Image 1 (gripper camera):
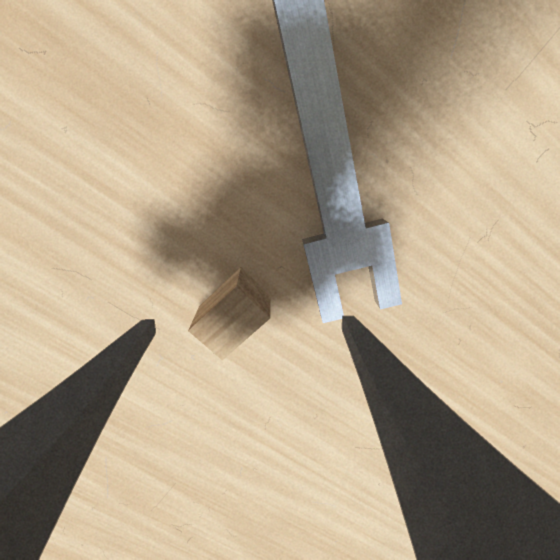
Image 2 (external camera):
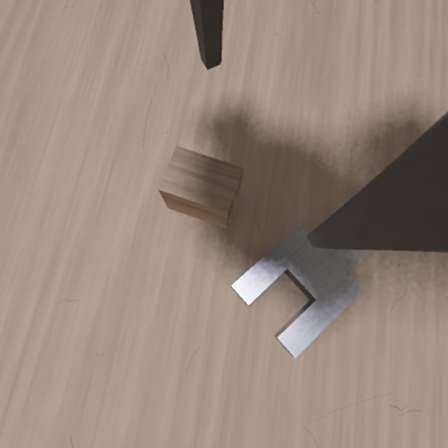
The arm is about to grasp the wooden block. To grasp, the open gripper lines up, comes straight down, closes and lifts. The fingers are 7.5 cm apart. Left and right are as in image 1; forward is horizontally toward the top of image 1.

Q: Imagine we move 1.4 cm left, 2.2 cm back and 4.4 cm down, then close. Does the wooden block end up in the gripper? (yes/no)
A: yes

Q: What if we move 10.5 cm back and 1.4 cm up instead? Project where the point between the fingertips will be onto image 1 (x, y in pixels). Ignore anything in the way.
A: (253, 543)

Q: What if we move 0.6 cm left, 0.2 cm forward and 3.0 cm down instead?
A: (239, 292)

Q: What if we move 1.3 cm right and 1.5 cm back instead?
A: (281, 354)
